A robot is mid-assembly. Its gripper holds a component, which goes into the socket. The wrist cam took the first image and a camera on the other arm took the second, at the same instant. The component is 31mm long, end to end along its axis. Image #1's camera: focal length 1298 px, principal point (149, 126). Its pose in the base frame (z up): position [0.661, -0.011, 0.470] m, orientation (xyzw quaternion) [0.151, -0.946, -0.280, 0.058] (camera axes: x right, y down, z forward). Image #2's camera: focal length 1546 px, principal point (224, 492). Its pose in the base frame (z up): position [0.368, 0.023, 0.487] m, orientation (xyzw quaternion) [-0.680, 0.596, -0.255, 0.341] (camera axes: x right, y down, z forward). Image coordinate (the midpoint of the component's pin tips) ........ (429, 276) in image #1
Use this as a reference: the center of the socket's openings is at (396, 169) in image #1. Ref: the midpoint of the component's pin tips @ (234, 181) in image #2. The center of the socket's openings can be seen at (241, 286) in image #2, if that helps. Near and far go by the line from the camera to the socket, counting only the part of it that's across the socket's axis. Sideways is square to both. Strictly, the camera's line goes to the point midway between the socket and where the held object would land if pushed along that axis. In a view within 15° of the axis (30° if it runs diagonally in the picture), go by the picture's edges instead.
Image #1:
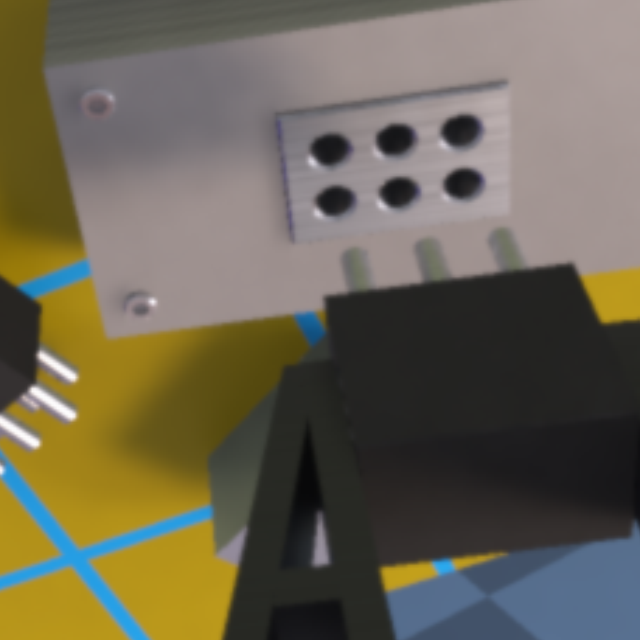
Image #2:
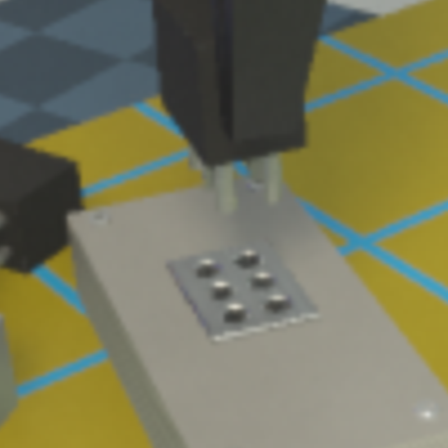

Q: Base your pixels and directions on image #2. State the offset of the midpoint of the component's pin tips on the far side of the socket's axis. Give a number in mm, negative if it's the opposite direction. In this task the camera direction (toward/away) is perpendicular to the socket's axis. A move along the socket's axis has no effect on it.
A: 0.2

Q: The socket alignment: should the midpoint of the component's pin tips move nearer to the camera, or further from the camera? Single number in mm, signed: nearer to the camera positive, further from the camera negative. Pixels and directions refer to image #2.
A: 0.2

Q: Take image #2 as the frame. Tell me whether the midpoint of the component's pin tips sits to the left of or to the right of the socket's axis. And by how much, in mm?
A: 0.1 mm left

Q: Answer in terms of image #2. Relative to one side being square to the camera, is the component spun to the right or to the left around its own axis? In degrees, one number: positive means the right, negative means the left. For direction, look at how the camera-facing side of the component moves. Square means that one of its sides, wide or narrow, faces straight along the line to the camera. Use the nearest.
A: 17
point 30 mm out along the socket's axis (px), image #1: (449, 334)
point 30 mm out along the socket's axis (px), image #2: (232, 131)
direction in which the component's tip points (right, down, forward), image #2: [0.06, 0.77, 0.64]
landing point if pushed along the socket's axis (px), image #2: (241, 285)
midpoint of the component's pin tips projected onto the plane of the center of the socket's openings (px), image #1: (395, 169)

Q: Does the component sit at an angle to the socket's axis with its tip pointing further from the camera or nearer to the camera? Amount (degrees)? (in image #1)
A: 0°
